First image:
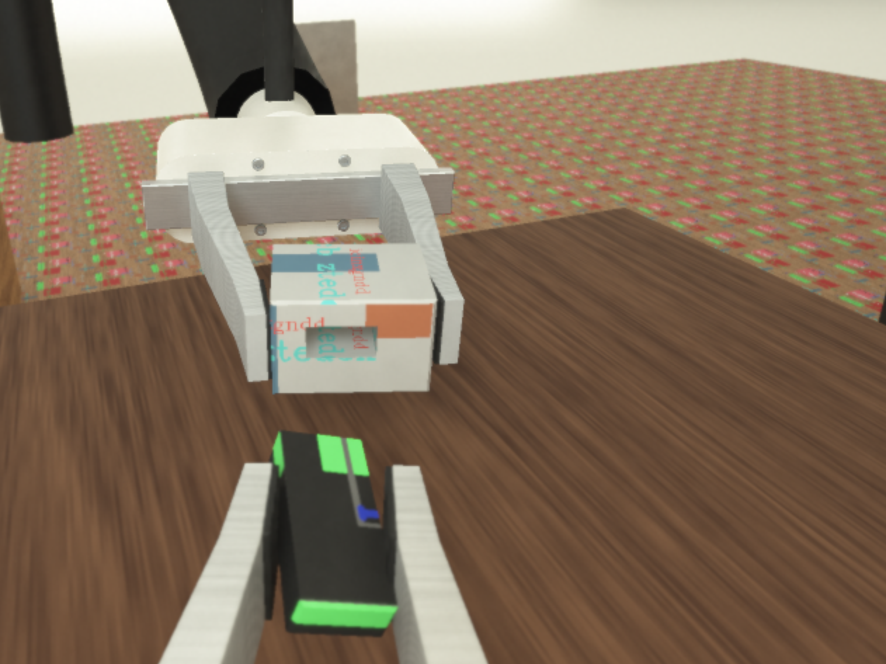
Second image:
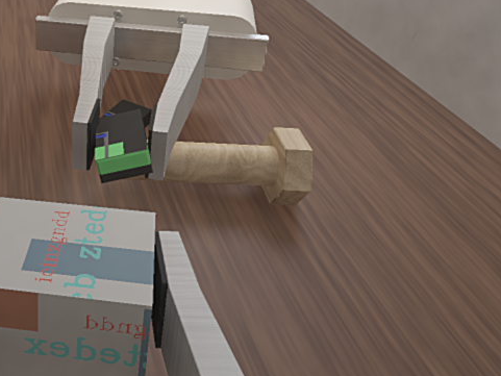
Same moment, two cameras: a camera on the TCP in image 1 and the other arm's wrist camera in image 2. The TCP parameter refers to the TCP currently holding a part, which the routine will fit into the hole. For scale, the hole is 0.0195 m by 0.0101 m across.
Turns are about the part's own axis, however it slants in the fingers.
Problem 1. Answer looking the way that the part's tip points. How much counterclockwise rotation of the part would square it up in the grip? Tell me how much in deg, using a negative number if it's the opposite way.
+17

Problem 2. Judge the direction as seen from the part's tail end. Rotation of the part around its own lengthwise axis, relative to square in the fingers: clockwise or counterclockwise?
Clockwise

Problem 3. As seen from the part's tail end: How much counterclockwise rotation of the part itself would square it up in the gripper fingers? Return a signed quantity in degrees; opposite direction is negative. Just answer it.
+17
